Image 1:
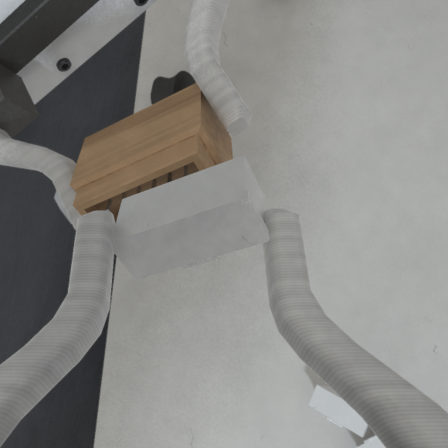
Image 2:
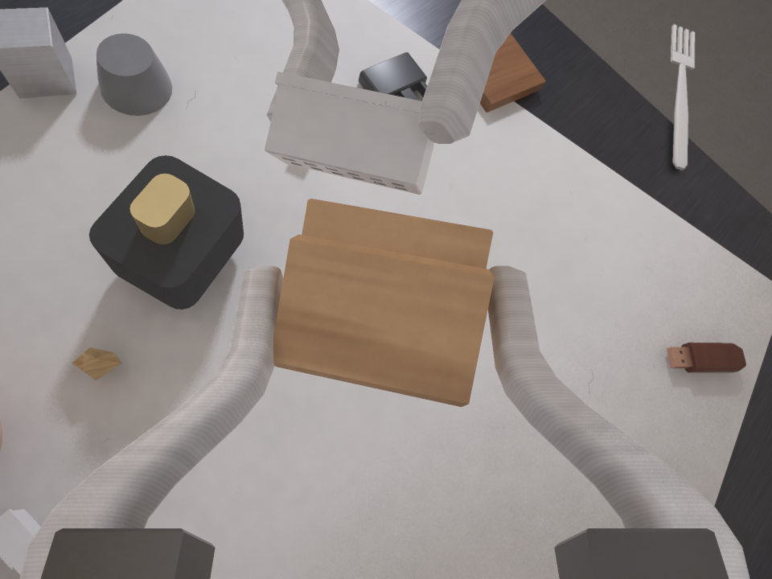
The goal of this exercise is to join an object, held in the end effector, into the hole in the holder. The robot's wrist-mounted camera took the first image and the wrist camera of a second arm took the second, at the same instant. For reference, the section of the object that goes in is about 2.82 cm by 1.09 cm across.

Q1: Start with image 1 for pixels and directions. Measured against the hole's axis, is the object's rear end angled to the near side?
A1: no
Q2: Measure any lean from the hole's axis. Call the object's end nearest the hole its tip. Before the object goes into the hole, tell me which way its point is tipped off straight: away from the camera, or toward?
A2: Toward
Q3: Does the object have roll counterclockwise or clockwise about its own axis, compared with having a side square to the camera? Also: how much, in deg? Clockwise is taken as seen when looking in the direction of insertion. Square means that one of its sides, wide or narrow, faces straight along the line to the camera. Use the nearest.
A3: counterclockwise, 31°
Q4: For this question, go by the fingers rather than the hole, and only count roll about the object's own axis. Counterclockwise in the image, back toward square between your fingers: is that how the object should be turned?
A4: No
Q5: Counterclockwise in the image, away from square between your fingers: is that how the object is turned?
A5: Yes
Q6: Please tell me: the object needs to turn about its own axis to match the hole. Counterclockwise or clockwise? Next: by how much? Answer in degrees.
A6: counterclockwise, 1°
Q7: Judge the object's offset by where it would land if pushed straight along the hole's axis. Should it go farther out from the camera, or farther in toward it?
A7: Farther out from the camera, 7.8 mm.
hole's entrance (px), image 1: [149, 204]
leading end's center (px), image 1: [191, 196]
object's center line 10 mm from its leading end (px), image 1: [188, 227]
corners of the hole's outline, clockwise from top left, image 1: [84, 209], [193, 161], [216, 199], [111, 242]
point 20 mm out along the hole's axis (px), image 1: [142, 266]
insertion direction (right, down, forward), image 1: [0.02, -0.68, 0.74]
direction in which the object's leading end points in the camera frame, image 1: [0.08, -0.69, 0.71]
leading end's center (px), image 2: [345, 174]
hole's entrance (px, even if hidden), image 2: [403, 217]
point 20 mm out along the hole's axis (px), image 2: [423, 110]
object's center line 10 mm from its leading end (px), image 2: [358, 120]
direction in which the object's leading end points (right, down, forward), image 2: [-0.24, 0.97, 0.08]
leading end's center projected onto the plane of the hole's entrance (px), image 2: [339, 205]
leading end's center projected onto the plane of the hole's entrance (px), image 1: [192, 180]
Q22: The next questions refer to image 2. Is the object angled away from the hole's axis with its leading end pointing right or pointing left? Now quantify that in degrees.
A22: left, 4°
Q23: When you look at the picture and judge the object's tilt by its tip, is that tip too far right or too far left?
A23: The tip is too far left.
